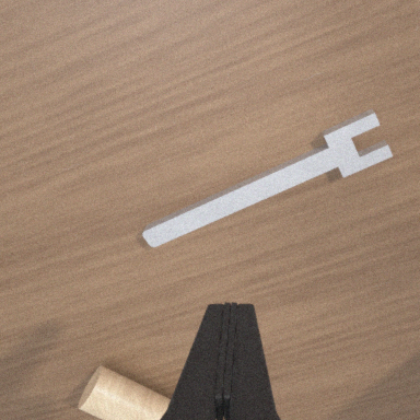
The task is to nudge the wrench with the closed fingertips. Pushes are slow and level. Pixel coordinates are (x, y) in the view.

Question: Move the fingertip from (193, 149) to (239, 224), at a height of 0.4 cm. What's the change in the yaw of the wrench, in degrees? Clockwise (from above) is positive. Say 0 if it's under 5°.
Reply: -22

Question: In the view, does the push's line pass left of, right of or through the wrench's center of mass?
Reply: Left of it

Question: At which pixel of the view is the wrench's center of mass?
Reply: (268, 183)

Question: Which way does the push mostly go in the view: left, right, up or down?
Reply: down
